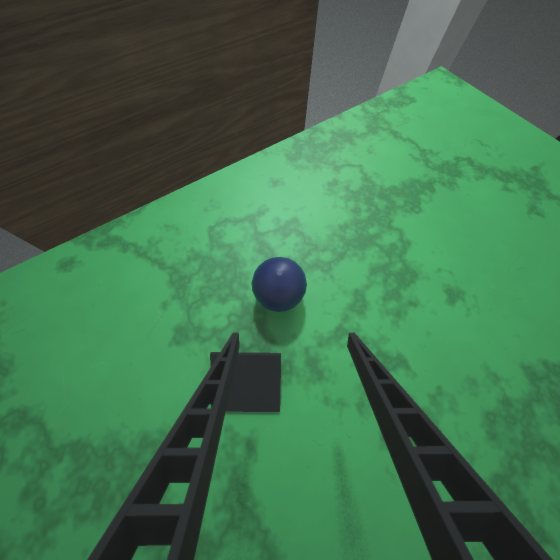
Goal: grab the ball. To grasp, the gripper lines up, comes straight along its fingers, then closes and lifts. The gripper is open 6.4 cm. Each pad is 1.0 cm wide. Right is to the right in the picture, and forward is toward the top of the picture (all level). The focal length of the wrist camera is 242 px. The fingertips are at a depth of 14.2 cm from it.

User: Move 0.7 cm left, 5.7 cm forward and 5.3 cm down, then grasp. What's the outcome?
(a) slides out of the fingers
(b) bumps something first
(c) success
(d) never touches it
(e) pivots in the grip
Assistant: c

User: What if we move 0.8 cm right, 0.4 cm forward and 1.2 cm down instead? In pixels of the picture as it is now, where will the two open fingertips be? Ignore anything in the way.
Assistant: (254, 335) and (354, 335)

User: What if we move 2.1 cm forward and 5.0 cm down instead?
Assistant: (249, 323) and (328, 323)

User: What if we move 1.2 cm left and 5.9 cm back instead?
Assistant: (206, 460) and (335, 459)

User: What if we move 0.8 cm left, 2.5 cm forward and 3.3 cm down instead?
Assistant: (237, 312) and (322, 312)

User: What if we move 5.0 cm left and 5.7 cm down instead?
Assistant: (186, 350) and (266, 350)

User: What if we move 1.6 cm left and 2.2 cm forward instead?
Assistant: (216, 302) and (319, 302)

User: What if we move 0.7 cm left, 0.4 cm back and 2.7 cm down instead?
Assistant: (233, 352) and (327, 352)
